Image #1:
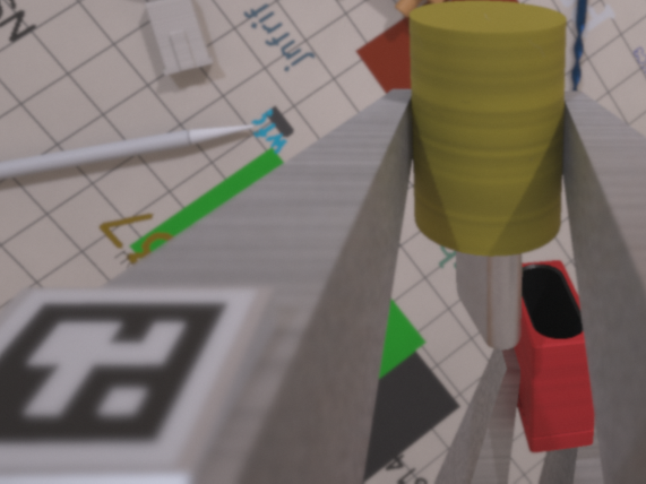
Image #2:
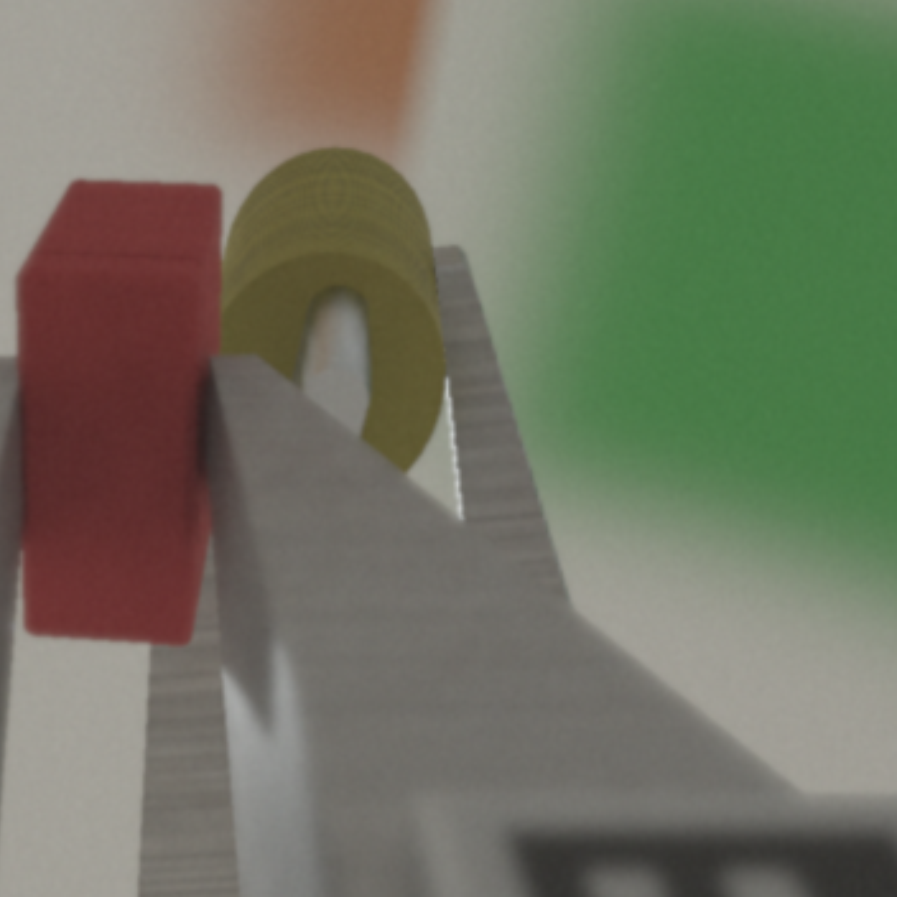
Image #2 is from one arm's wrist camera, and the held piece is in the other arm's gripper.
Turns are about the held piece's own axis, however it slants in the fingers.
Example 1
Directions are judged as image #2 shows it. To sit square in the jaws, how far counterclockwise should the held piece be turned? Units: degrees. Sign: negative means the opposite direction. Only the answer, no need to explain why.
+19
